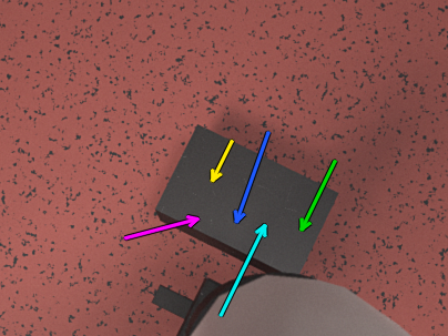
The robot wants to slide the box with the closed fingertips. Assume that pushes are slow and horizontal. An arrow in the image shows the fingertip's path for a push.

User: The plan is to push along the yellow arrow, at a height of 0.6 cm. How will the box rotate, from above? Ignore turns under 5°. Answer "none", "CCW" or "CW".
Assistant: CCW
